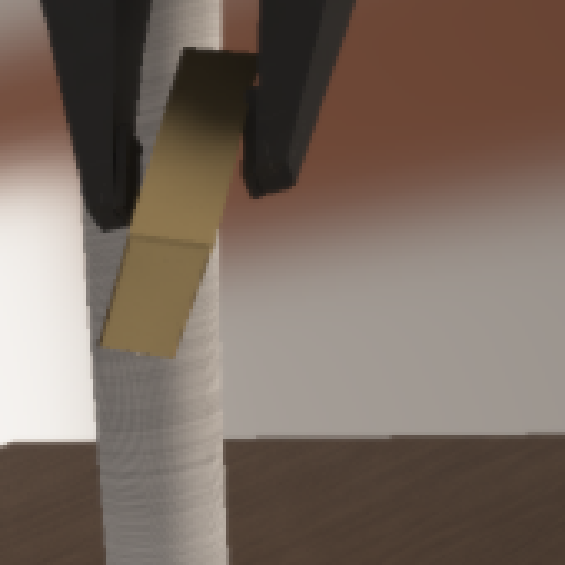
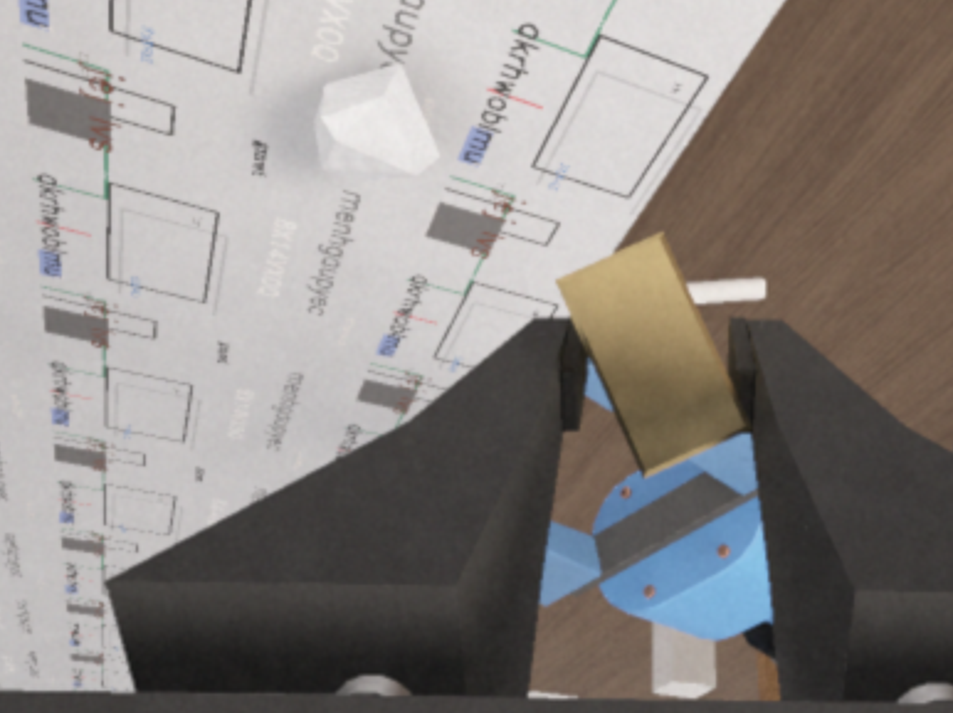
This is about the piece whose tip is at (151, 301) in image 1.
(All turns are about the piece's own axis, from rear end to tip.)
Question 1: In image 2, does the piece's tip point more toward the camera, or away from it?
Away
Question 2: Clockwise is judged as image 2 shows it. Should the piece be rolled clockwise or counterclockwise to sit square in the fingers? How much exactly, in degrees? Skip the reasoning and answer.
Clockwise, 25 degrees
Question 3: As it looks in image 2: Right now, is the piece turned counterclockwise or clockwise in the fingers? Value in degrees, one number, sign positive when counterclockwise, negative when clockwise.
25
